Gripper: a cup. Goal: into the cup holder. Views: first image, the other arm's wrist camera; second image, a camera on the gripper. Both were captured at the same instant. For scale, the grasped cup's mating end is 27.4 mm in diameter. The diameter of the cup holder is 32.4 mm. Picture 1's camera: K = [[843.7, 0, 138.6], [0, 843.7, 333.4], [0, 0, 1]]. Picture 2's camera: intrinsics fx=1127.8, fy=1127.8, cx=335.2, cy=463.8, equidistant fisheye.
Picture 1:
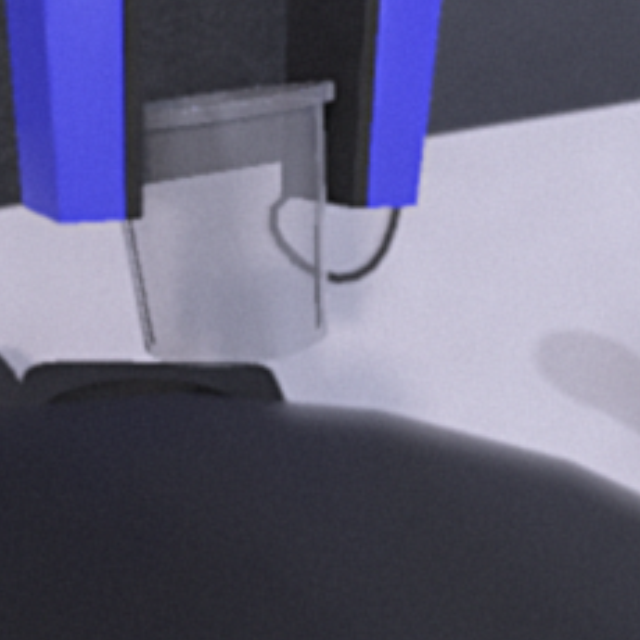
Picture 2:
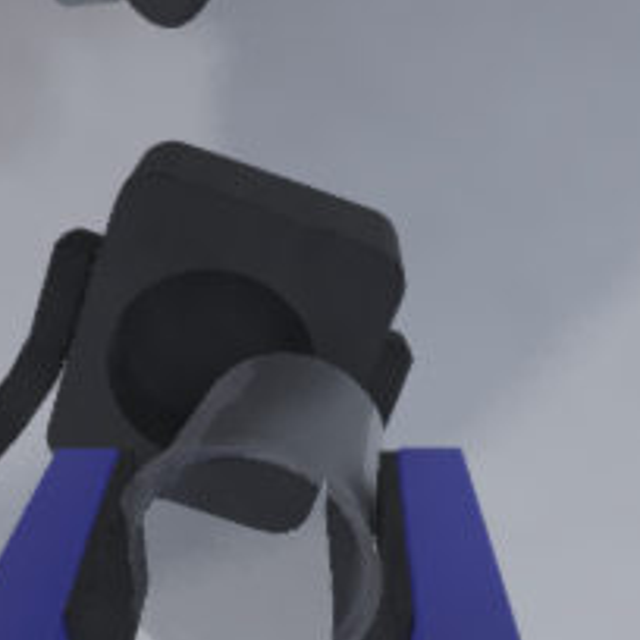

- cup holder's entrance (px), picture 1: (143, 411)
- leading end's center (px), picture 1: (235, 334)
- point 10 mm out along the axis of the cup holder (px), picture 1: (143, 349)
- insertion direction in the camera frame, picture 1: [0.00, 0.96, 0.26]
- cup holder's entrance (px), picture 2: (210, 369)
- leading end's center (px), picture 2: (290, 441)
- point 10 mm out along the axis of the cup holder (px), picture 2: (204, 397)
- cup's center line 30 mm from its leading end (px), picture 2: (249, 551)
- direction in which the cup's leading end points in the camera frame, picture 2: [0.13, -0.46, 0.88]
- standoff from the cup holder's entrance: 1.26 cm
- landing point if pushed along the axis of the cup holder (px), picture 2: (293, 403)
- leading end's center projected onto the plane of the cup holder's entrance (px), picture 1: (232, 414)
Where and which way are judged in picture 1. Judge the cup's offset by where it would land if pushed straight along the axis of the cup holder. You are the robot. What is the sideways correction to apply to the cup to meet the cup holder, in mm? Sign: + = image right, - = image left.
-13.8 mm
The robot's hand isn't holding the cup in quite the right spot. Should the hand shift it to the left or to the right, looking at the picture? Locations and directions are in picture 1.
It should shift it to the left.
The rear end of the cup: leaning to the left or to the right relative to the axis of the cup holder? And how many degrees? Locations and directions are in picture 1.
left, 7.7°
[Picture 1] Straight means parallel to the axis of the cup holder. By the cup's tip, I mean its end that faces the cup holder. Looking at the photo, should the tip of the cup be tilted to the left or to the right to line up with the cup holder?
To the left.
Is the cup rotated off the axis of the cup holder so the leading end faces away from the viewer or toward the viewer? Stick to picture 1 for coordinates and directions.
away
